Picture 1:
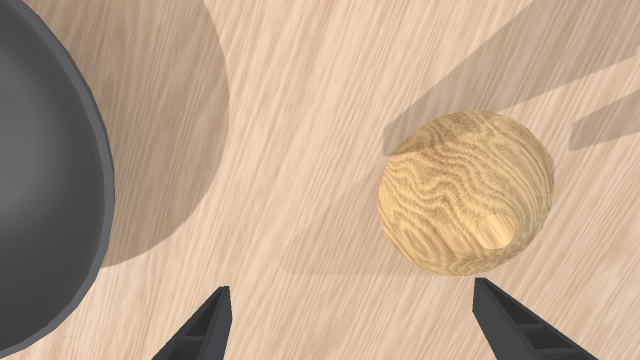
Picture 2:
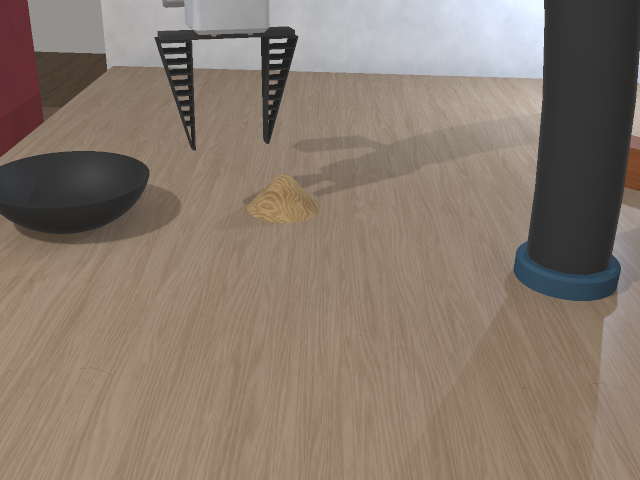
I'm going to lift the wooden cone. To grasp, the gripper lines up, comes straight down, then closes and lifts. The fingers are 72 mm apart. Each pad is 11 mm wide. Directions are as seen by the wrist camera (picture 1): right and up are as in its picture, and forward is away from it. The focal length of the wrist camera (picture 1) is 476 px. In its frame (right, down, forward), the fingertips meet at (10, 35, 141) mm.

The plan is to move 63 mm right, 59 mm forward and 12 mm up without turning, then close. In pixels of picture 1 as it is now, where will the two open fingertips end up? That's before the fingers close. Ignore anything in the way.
(407, 237) and (578, 232)

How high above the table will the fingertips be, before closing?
17 mm

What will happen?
It slips out of the fingers as they lift.
